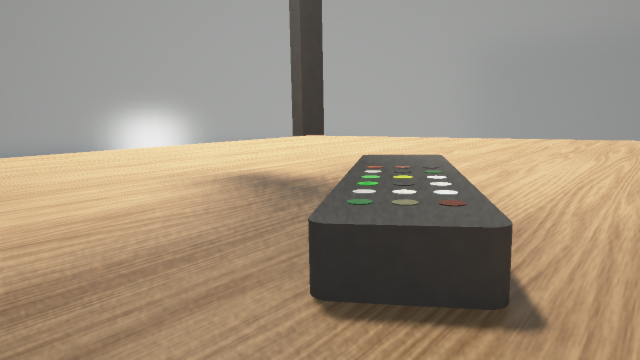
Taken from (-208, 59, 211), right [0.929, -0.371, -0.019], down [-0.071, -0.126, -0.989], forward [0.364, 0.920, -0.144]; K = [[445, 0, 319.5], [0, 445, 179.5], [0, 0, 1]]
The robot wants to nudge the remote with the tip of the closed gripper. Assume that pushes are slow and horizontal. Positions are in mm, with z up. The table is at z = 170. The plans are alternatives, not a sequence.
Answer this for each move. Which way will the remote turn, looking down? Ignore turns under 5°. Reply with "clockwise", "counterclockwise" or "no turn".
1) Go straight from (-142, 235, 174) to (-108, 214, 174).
clockwise
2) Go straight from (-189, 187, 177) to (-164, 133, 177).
counterclockwise
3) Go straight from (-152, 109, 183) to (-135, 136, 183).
no turn
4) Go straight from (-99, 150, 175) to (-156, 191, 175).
clockwise
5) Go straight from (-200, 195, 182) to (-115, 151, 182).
counterclockwise
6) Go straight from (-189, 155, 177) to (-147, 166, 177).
counterclockwise
